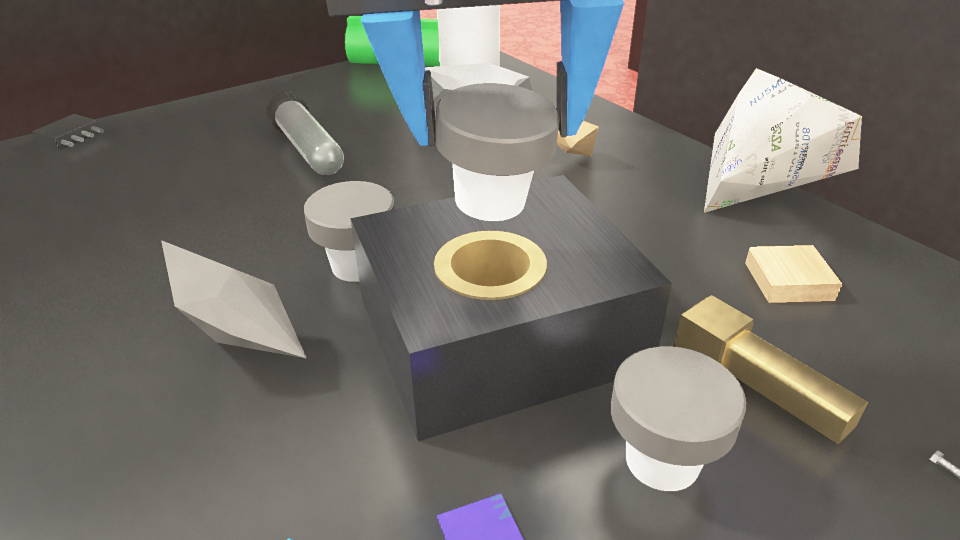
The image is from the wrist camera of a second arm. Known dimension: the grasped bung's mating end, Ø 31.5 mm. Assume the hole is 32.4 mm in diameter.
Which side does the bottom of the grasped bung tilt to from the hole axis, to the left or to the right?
left
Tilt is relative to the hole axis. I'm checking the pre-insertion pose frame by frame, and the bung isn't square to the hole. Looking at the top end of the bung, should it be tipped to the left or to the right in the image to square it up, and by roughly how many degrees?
To the left, about 4°
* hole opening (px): (490, 261)
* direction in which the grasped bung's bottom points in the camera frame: [-0.07, 0.76, 0.65]
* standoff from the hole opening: 26.2 mm
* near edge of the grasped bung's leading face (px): (489, 220)
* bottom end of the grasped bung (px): (490, 200)
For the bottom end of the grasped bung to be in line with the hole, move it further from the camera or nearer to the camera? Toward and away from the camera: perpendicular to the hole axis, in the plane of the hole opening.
nearer
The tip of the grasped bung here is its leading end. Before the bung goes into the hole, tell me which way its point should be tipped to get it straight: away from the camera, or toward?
Toward
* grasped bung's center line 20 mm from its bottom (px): (494, 155)
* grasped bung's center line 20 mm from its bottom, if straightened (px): (490, 154)
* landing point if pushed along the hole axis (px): (490, 255)
